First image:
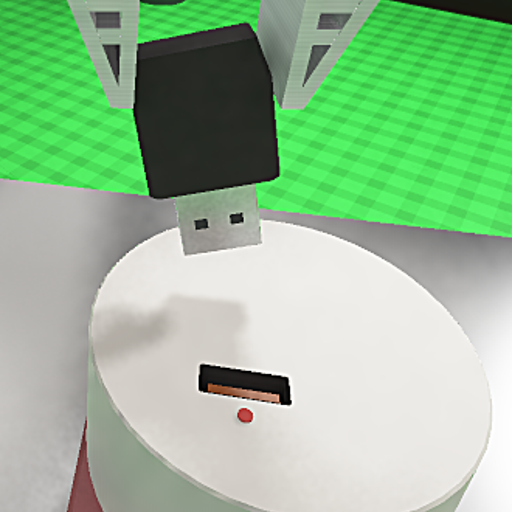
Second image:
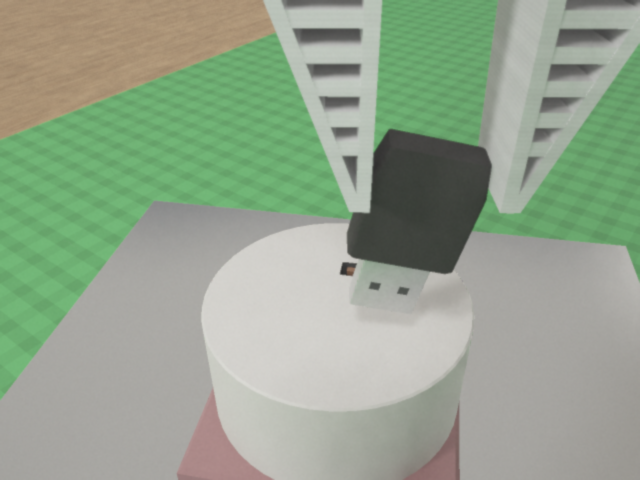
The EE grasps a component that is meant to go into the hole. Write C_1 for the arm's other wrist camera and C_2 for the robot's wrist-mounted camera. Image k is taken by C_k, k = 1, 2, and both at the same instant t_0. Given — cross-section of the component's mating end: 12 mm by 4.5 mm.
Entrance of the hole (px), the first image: [244, 384]
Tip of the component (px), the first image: [220, 242]
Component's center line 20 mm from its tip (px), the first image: [205, 131]
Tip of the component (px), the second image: [379, 301]
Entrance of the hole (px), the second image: [367, 271]
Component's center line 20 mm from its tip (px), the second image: [412, 218]
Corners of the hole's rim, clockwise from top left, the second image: [342, 261], [396, 267], [394, 281], [339, 274]
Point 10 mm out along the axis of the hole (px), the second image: [369, 235]
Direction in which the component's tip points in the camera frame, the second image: [-0.21, 0.76, 0.62]
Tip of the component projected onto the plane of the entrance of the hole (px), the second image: [377, 334]
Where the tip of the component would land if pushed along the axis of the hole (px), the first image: [214, 284]
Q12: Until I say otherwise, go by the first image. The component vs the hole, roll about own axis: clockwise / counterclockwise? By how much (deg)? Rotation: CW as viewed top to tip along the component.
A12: 10° counterclockwise
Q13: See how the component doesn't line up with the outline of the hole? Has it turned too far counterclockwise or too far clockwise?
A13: counterclockwise
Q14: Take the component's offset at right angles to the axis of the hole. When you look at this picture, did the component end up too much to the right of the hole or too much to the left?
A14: left
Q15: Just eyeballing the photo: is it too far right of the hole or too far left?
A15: It's too far left.
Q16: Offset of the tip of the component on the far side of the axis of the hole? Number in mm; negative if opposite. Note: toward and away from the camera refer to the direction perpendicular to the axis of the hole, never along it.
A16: 18.6
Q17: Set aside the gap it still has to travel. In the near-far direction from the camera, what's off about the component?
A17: It's too far from the camera.
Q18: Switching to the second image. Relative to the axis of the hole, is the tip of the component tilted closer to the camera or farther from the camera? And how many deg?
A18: 1° farther
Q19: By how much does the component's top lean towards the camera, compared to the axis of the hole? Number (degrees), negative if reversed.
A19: 1
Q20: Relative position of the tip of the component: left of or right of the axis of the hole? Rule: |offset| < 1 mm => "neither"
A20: Right
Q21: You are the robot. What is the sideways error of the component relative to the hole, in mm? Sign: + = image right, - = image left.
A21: +2.8 mm
